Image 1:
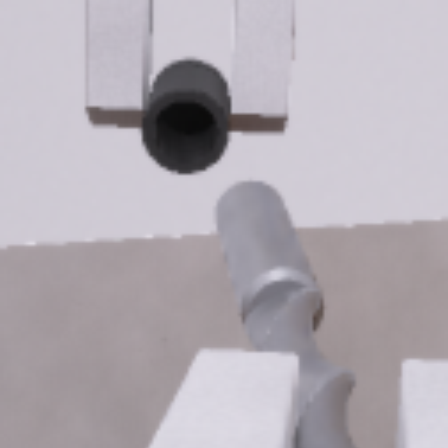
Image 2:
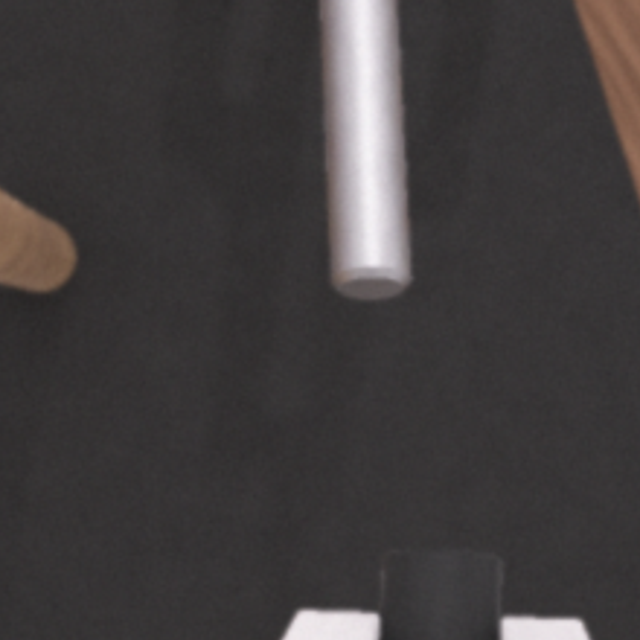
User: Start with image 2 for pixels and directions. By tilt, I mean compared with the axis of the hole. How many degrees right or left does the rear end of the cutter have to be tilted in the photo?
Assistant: 5° right.

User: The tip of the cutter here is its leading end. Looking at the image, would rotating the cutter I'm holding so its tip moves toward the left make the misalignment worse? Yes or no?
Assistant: No

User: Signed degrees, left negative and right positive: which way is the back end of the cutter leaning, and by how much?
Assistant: -5°

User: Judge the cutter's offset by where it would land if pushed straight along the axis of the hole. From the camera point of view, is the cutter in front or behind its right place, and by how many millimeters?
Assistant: Behind, 3.9 mm

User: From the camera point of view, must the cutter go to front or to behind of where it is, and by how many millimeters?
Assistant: To front, 3.9 mm

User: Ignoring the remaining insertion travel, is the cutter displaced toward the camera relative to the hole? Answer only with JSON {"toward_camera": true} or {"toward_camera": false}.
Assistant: {"toward_camera": false}

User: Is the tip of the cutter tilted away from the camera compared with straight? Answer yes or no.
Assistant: no

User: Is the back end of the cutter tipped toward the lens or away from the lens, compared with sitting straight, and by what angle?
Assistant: Away from the lens, 2°

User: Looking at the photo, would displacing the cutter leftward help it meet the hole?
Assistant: No

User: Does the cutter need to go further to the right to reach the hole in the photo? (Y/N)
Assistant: Y

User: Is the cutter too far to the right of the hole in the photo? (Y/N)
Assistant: N
